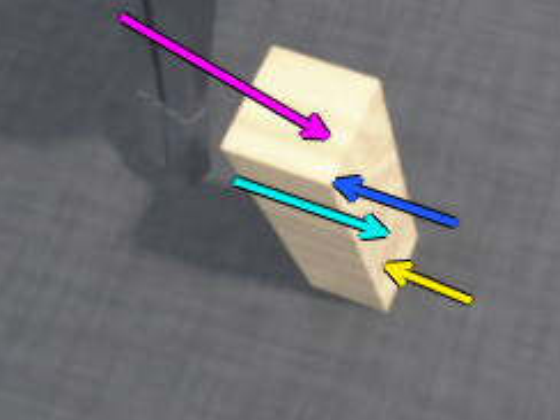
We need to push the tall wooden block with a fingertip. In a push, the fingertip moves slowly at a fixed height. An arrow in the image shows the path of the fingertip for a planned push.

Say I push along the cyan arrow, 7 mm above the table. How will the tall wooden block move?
It slides, and turns clockwise by about 60° (seen from above).
